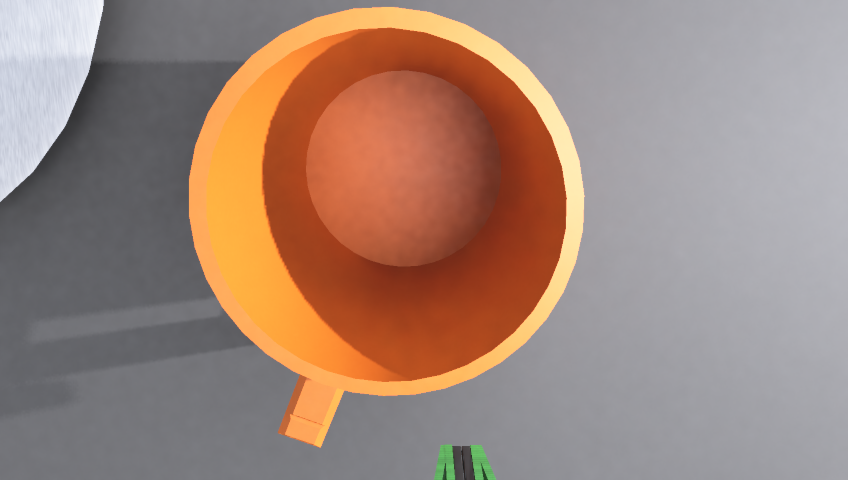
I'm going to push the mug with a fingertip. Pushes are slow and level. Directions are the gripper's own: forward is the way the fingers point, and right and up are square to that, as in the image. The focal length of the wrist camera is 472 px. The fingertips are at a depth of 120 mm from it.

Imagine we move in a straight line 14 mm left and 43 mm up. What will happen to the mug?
It slides along with almost no turn.

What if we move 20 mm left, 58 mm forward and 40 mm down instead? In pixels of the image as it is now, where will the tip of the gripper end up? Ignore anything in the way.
(396, 442)

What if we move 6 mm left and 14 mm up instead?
(436, 412)
